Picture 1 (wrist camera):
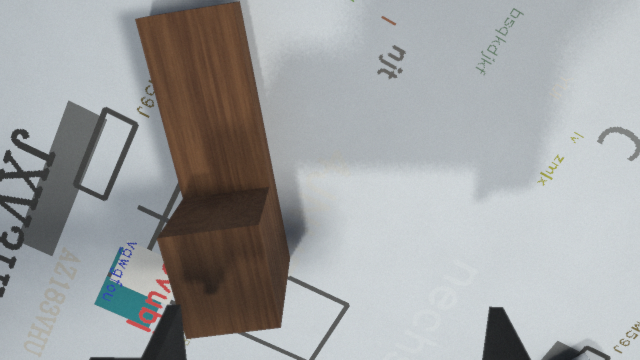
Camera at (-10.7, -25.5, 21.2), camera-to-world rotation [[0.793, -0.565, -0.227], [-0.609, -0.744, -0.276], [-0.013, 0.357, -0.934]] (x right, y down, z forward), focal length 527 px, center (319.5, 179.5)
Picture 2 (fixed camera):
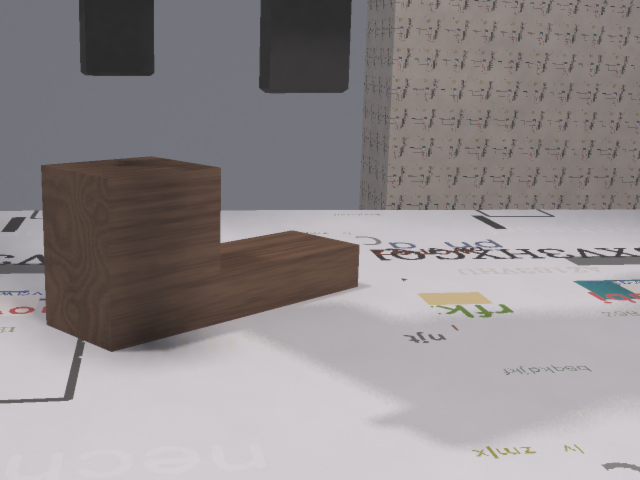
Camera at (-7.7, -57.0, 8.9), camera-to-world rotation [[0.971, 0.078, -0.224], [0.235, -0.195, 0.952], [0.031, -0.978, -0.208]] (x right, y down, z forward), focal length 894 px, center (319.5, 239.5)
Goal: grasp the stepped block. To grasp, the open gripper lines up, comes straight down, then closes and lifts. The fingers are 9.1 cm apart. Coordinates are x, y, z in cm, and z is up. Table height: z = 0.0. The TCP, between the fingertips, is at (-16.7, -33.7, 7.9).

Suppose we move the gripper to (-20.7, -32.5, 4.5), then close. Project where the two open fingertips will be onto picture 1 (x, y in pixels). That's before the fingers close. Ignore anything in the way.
(109, 308) and (351, 310)

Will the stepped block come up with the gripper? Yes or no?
Yes
